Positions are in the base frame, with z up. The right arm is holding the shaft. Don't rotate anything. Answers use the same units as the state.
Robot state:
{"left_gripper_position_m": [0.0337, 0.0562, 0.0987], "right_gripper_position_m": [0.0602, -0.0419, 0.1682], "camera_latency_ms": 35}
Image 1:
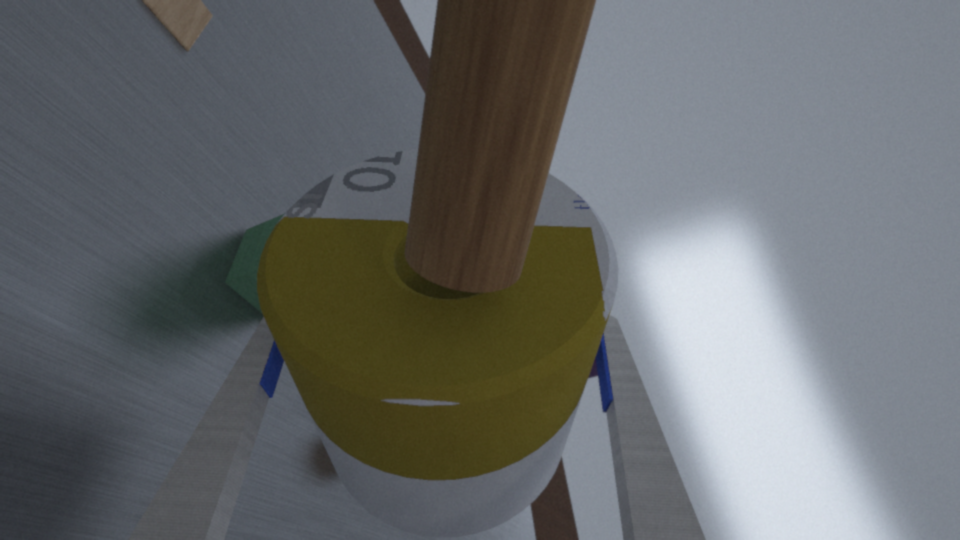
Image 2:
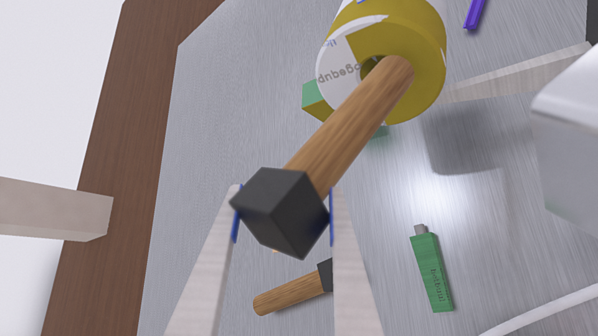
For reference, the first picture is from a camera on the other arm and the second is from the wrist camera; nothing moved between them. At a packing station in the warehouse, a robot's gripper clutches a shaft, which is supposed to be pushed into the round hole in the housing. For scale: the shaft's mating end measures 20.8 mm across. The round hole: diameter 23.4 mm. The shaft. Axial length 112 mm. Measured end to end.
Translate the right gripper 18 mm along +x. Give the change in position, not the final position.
[0.0180, 0.0000, 0.0000]
